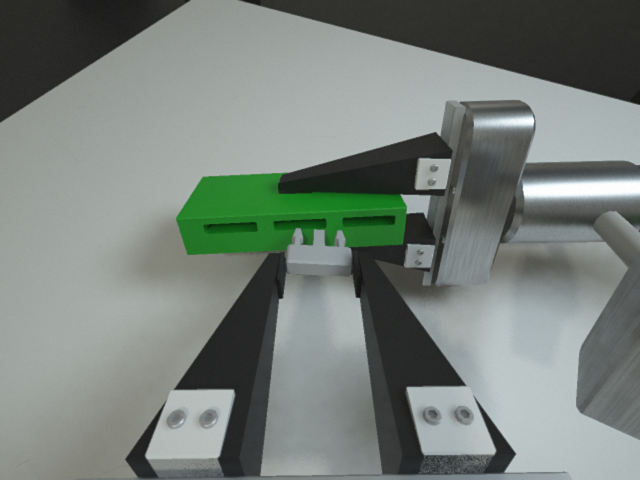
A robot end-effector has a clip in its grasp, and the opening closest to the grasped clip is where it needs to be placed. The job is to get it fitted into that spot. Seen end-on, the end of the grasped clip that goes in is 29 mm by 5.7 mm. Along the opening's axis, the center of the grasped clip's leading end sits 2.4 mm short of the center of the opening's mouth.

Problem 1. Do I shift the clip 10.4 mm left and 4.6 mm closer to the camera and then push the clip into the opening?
No. Turn the clip 5.9 degrees counterclockwise, as seen from its tail end. Then make that move, and guide it straight in.
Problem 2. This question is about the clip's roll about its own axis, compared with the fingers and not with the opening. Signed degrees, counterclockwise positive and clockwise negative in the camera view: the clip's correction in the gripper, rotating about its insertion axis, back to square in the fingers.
4.3°
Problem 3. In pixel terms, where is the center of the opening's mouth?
(299, 224)
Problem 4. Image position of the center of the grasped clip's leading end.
(318, 233)
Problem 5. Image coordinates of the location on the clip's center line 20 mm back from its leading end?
(318, 254)
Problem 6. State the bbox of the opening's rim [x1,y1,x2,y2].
[272, 218, 326, 230]
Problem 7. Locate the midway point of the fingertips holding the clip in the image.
(319, 261)
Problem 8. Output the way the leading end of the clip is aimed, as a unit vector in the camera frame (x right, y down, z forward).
[-0.01, -0.56, 0.83]
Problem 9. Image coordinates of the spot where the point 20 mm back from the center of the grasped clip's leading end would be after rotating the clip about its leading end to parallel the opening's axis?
(320, 254)
